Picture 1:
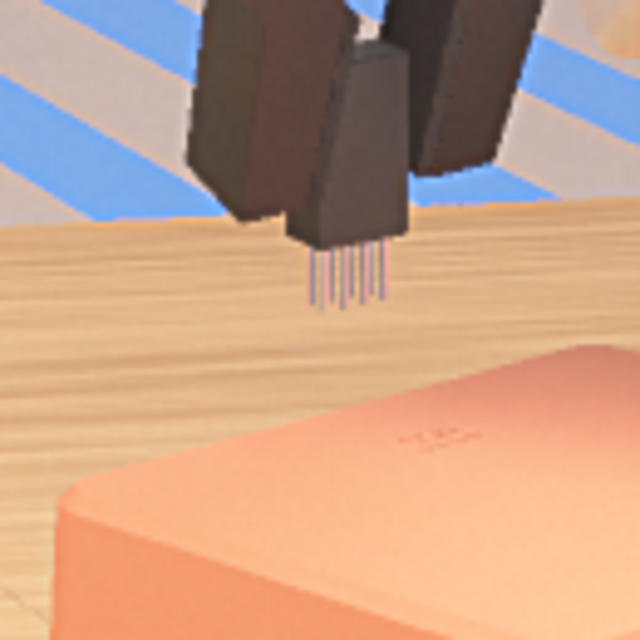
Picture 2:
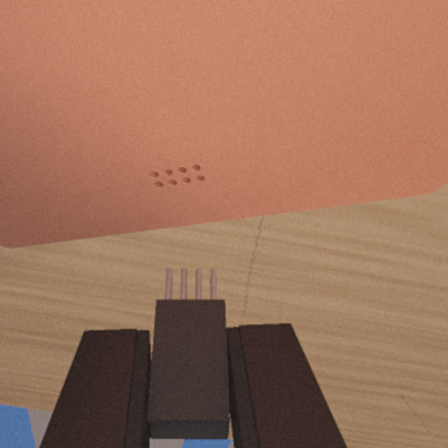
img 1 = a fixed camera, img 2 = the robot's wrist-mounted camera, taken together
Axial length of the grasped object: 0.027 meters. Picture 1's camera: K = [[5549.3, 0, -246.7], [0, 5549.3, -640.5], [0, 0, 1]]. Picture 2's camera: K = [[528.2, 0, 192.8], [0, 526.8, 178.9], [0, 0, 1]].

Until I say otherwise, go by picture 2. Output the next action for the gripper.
Swing the grasped object's tail end 4 degrees left, pivoting on its leading end. Twist it 16 degrees counterclockwise, as seen from its tail end. Shift the grasped object 4.6 mm left and 12.4 mm toward the camera. Then slide it straight in.
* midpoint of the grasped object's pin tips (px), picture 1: (346, 302)
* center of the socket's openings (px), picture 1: (439, 437)
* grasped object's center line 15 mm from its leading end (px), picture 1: (346, 162)
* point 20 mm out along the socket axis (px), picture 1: (449, 246)
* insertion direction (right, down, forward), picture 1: [-0.04, 0.99, 0.10]
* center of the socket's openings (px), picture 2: (177, 176)
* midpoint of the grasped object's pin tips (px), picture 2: (191, 274)
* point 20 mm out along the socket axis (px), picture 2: (162, 270)
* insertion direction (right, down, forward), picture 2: [0.09, -0.69, 0.71]
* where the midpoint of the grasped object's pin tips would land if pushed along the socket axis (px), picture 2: (196, 226)
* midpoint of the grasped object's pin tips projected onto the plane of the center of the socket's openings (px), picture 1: (341, 407)
